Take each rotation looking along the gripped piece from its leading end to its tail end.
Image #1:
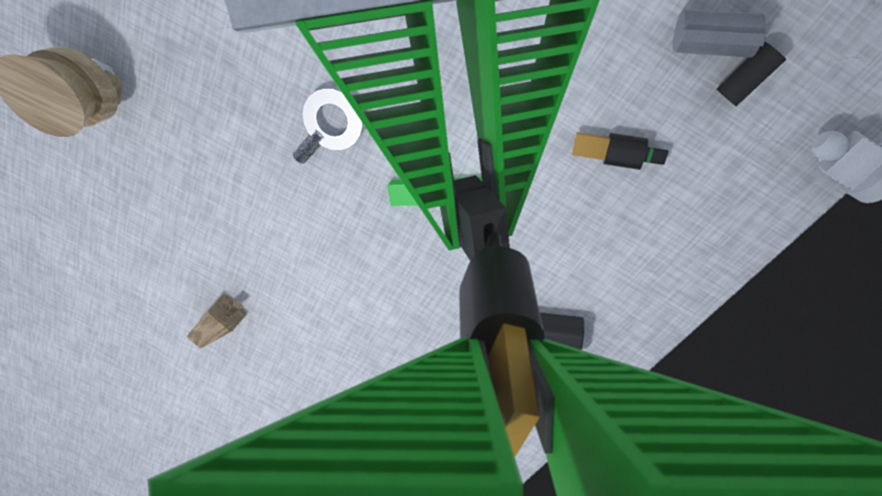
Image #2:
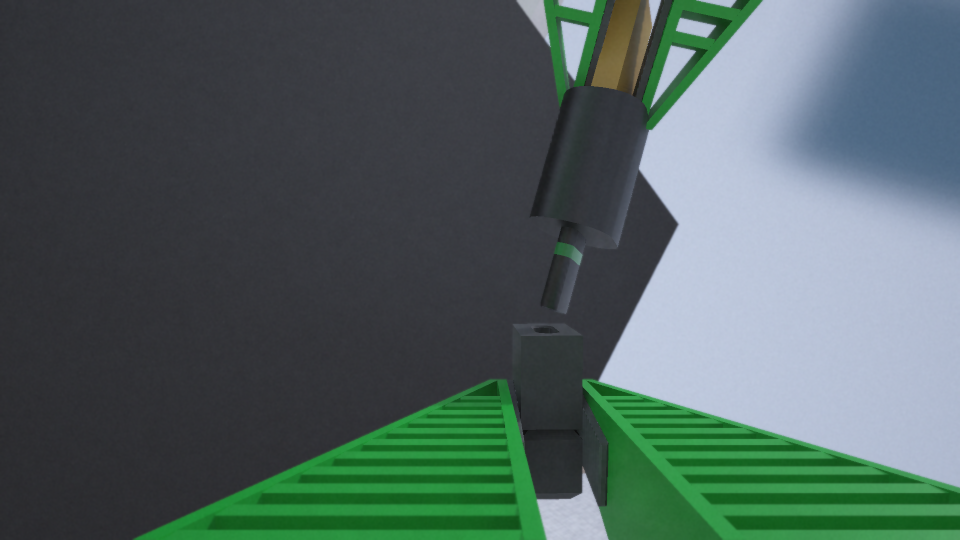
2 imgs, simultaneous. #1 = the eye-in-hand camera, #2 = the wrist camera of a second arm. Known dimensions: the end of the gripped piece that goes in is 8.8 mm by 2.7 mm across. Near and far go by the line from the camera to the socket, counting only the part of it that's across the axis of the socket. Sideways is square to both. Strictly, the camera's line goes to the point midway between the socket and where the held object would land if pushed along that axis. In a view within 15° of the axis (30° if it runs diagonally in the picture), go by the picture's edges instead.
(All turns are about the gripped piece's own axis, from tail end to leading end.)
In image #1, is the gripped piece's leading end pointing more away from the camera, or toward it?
away
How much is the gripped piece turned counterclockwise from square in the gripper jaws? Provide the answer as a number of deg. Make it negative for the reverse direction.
16
